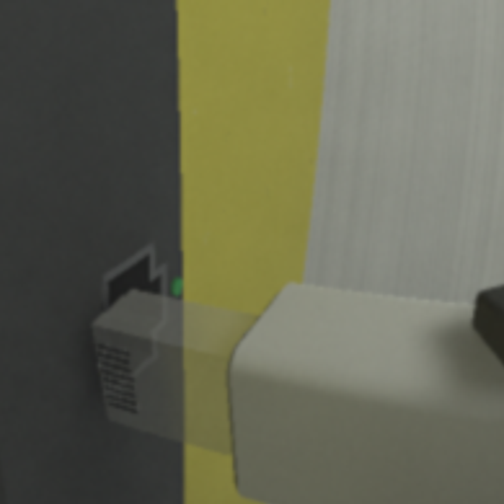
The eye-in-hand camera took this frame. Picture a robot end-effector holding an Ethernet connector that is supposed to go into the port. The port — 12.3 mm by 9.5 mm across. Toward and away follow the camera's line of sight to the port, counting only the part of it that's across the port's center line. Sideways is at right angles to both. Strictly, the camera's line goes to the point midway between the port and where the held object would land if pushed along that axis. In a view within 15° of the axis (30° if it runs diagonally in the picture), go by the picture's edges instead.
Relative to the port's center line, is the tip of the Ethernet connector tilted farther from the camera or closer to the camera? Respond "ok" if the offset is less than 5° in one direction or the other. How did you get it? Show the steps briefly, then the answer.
If it were straight, the Ethernet connector would be seen about 61° from end-on
It's seen about 59° from end-on
Its tail end leans 61 - 59 = 2° closer to the camera, so its tip points farther from the camera
Answer: ok
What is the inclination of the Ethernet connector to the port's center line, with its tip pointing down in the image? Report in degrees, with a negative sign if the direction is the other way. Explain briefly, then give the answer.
Tip at (117, 354)
30 mm back along its center line: (431, 421)
If it were straight, that would be at (429, 432)
The difference has a component of 11.8 px up in the image
At about 12.09 px/mm, that's 11.8 / 12.09 = 1.0 mm
Its tail end leans asin(1.0 / 30) = 2° that way, so its tip points down in the image
Answer: 2
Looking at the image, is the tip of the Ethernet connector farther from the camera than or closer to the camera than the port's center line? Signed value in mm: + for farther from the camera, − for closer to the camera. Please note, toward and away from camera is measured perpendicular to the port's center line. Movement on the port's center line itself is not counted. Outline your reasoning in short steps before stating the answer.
Tip at (117, 354), port at (131, 320)
Gap along the axis ≈ 1.1 mm
Pushed straight in, it lands at (108, 351)
Its miss has a component of 12.1 px closer to the camera
Scale that way ≈ 5.07 px/mm
Offset = 12.1 / 5.07 = 2.4 mm
Answer: -2.4
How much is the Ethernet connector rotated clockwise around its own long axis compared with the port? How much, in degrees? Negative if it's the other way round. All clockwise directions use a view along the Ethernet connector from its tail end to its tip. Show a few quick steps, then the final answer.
Across its tip, its midline runs from (110, 305) to (125, 400)
Matched to the port, that would run from (113, 303) to (121, 402)
So it's rolled about 5° counterclockwise
Answer: -5
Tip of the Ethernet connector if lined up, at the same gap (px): (140, 323)
